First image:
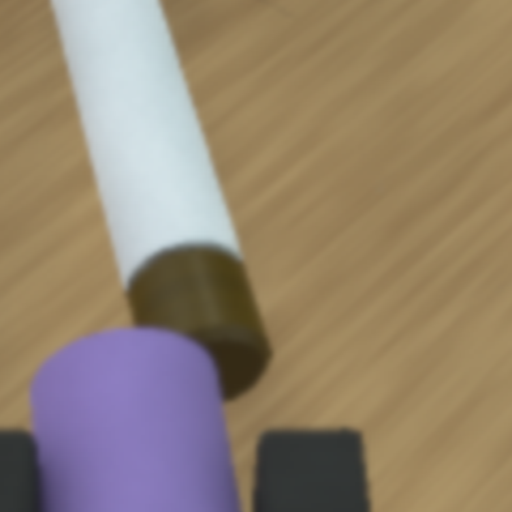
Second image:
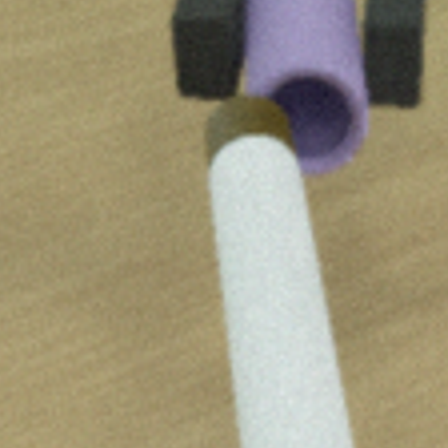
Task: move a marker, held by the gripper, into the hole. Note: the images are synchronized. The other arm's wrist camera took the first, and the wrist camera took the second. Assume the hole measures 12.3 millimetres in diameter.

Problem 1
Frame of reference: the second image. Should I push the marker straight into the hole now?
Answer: No. Tilt the marker's back end 5 degrees to the left, pivoting on its leading end. Move the marker 8 mm to the right and 1 mm toward the viewer. Then push it straight in.
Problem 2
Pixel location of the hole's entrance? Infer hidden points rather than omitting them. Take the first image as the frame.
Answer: (123, 384)
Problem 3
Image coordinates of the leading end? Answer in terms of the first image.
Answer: (212, 375)
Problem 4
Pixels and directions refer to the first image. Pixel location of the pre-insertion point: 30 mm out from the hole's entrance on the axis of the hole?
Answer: (92, 154)
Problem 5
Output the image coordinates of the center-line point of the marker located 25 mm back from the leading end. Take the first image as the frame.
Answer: (158, 185)
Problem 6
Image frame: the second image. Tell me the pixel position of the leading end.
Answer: (247, 130)
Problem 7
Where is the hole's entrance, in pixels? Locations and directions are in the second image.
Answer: (307, 123)
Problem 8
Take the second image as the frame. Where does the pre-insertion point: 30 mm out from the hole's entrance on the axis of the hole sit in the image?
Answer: (315, 255)
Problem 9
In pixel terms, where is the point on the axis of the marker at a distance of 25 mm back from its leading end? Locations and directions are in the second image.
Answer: (264, 239)
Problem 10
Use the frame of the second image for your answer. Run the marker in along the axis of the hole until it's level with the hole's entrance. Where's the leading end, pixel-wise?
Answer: (247, 128)
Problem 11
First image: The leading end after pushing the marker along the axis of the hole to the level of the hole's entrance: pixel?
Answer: (213, 379)
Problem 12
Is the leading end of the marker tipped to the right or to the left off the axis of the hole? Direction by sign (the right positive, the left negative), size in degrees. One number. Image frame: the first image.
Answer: 5
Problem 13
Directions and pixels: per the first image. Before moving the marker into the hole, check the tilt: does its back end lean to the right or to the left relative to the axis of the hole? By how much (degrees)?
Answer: 5 degrees left
